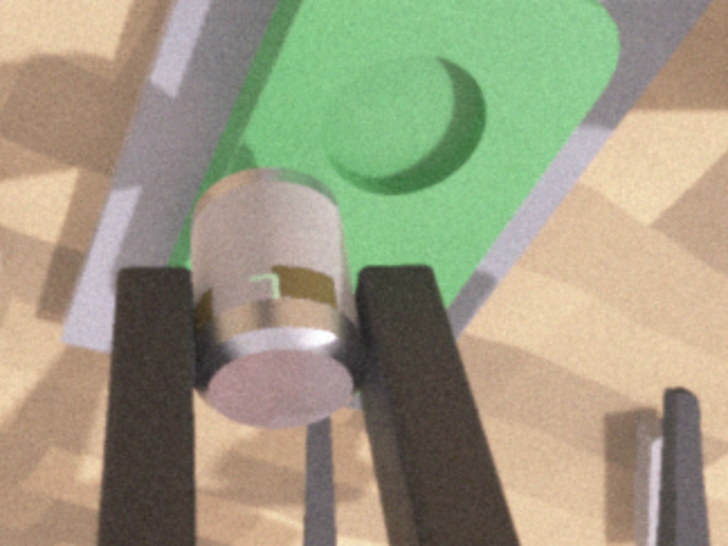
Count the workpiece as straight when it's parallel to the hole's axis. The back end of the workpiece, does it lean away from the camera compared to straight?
Yes

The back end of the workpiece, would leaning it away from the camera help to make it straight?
No

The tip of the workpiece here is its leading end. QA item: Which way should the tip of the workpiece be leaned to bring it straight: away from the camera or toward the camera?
The tip should be leaned 8° away from the camera.

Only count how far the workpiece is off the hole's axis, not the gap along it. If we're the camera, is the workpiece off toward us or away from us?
away from us

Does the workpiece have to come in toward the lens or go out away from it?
in

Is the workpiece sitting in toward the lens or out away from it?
out

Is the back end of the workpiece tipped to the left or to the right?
left

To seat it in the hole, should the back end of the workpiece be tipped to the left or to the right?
right

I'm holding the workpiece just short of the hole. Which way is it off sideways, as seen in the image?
Left.

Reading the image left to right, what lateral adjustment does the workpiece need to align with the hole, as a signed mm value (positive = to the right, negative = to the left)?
+24.7 mm

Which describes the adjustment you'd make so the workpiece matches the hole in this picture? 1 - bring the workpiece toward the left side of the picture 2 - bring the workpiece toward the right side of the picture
2
